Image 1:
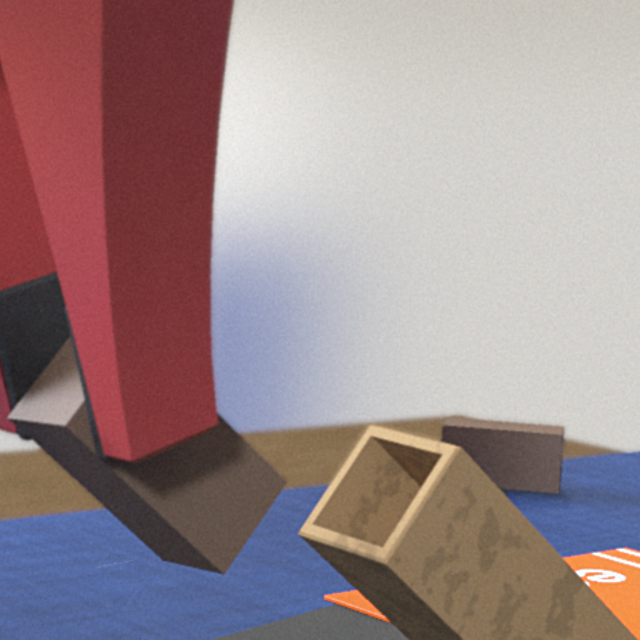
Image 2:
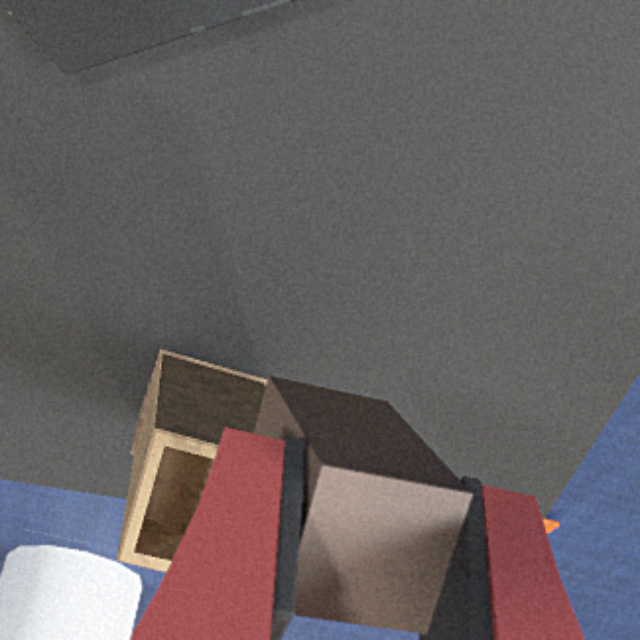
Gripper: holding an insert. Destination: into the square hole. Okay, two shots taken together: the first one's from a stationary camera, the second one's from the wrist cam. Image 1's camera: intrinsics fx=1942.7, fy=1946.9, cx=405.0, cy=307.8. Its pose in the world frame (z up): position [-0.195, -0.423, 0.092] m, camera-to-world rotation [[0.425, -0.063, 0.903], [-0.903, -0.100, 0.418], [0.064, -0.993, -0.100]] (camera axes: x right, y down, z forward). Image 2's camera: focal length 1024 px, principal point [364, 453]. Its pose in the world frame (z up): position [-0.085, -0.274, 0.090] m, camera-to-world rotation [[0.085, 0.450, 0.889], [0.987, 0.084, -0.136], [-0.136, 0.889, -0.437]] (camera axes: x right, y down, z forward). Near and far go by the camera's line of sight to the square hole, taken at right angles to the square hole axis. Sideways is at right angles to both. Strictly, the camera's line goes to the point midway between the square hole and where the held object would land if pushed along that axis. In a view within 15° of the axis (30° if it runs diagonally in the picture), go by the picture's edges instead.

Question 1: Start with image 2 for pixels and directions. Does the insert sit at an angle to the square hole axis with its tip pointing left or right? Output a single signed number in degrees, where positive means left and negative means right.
4
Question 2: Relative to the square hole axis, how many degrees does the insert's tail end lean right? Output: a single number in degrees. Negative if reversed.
4
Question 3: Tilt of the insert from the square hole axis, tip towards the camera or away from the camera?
Towards
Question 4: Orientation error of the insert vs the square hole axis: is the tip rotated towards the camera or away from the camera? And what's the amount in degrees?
5° towards
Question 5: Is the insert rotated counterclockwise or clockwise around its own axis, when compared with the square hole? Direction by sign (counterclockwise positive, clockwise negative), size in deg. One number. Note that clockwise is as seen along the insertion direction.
3
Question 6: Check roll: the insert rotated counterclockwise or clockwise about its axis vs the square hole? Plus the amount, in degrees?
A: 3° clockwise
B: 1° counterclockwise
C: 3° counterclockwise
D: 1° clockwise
C
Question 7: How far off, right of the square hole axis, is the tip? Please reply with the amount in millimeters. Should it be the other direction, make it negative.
15
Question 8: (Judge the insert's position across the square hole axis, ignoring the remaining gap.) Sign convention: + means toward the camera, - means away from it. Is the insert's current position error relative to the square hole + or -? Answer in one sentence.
The error is +.
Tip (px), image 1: [224, 522]
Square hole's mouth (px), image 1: [376, 489]
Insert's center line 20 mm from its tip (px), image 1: [125, 426]
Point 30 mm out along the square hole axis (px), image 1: [243, 354]
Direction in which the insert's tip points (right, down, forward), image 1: [0.58, 0.65, 0.48]
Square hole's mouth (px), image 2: [205, 513]
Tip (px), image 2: [313, 447]
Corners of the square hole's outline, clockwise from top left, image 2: [164, 445], [276, 475], [243, 578], [133, 552]
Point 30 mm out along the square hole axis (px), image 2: [210, 608]
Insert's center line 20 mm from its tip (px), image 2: [351, 511]
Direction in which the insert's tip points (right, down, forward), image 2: [-0.24, -0.33, 0.91]
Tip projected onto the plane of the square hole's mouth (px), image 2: [302, 423]
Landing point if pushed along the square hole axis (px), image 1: [275, 569]
